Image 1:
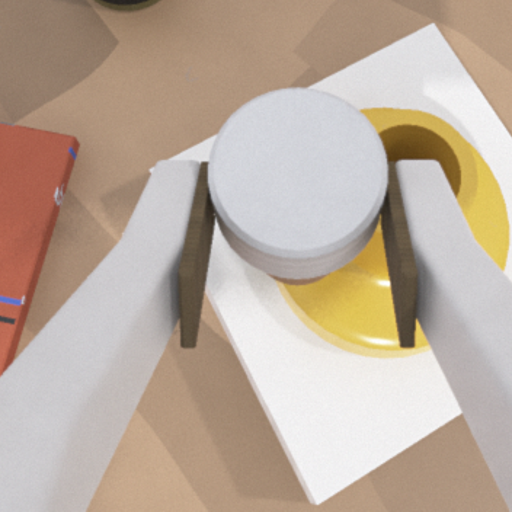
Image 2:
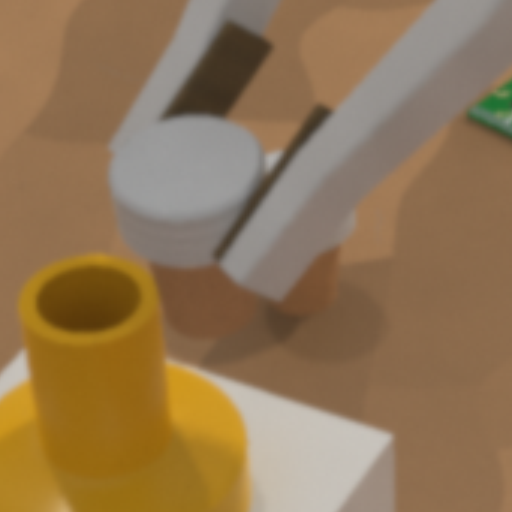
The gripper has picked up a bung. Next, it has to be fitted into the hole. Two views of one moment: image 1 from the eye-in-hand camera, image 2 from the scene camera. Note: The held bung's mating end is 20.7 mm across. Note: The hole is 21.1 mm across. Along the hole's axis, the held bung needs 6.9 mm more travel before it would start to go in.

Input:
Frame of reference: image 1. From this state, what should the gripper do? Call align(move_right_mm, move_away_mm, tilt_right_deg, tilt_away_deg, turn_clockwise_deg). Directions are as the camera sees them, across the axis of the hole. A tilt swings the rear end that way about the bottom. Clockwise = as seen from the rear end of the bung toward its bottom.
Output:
align(17.5, 21.4, 3, -4, 0)
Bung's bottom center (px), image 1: x=297, y=237
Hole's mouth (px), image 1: x=410, y=173
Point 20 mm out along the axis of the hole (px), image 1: x=423, y=142
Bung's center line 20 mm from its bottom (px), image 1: x=297, y=201
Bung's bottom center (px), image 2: x=210, y=306
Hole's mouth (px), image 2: x=88, y=298
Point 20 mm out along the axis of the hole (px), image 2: x=78, y=219
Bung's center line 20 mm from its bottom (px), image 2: x=197, y=229
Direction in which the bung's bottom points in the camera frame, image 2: [0.06, 0.66, 0.75]
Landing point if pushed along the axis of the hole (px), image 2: x=212, y=333
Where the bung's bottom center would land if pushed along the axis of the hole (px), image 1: x=296, y=245

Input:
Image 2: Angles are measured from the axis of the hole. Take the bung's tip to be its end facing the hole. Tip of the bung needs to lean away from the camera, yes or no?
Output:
No
